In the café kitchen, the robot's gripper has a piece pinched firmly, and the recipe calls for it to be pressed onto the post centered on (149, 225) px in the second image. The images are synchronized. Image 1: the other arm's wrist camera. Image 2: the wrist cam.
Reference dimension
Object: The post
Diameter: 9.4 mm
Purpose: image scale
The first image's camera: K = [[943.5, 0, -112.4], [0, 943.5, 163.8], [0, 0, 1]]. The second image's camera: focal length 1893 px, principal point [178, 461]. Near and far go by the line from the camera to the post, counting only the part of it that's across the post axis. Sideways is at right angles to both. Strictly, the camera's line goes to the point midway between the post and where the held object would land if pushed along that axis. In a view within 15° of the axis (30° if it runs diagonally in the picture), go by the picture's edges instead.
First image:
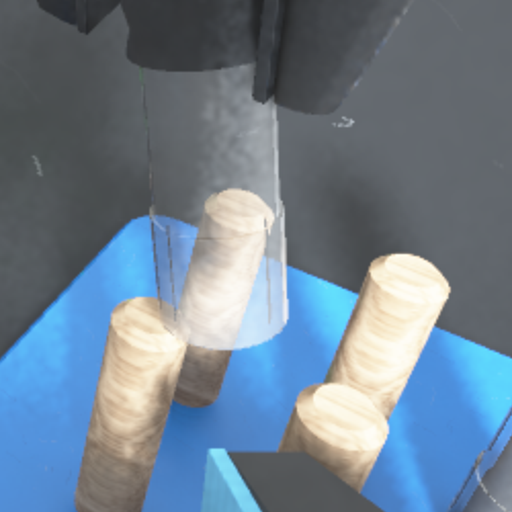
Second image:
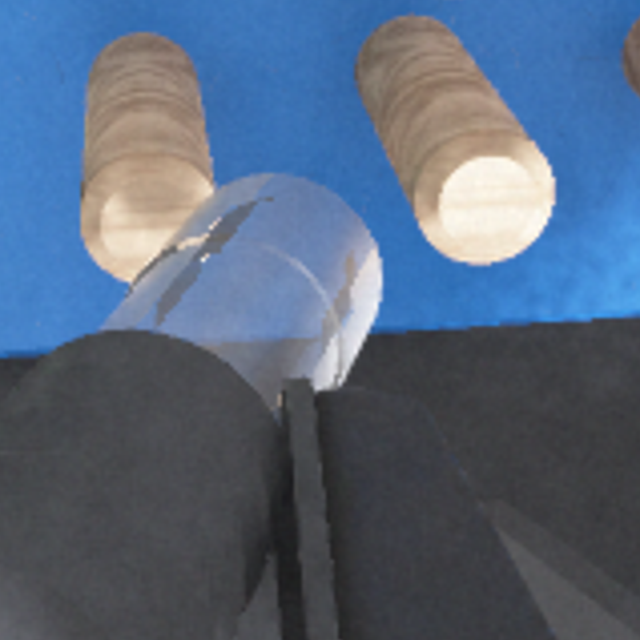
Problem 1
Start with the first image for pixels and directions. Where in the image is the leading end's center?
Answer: [222, 315]
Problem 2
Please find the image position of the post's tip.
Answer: [152, 315]
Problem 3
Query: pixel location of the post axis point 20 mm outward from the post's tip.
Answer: [184, 180]
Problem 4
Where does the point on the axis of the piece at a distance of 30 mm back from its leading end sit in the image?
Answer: [205, 59]
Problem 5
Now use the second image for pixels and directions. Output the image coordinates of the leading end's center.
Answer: [278, 274]
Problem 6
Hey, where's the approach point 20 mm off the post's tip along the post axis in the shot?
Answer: [155, 335]
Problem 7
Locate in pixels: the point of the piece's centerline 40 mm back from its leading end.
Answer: [91, 549]
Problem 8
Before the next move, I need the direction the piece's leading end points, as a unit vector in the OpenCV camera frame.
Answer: [0.26, -0.40, 0.88]
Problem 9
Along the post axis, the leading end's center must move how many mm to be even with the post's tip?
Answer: 6 mm
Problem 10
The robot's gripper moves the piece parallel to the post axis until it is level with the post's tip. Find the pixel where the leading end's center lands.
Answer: [271, 243]
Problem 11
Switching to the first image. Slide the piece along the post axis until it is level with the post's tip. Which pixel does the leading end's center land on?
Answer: [210, 354]
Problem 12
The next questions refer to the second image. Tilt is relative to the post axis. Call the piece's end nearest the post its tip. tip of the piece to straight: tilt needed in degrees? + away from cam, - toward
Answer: -3°
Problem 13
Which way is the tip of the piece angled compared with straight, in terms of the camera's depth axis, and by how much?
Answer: Away from the camera, 3°
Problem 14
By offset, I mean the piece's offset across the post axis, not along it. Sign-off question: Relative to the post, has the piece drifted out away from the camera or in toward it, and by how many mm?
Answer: Out away from the camera, 2 mm
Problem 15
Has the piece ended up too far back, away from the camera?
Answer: Yes
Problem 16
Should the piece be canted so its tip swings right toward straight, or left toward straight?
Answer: Left
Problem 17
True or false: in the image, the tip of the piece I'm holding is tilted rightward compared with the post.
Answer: True
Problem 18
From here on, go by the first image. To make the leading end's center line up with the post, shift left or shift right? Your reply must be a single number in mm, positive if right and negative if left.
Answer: -7
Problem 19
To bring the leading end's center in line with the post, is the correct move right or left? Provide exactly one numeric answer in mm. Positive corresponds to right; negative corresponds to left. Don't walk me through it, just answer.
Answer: -7
